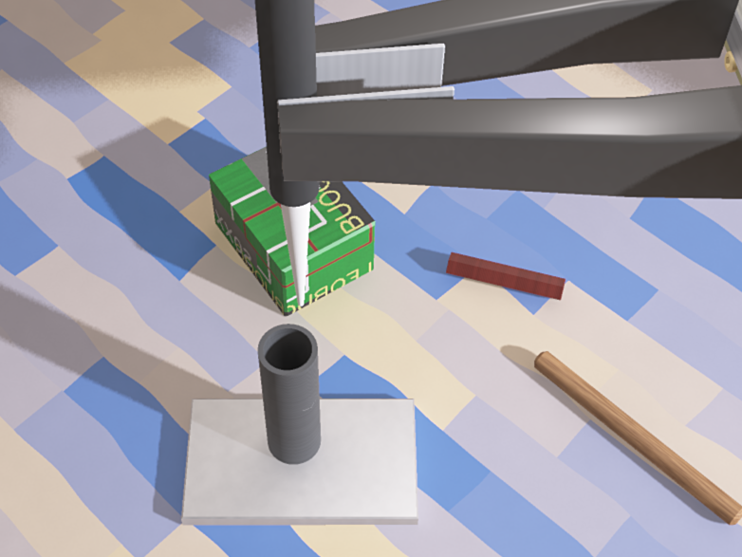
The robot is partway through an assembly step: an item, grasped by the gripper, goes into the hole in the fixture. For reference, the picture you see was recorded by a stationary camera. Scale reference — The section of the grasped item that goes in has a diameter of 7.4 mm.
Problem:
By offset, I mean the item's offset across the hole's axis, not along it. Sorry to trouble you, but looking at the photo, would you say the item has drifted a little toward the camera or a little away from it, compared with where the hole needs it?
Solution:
away
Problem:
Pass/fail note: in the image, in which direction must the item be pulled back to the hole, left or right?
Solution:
Left
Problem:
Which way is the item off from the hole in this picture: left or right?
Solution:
right
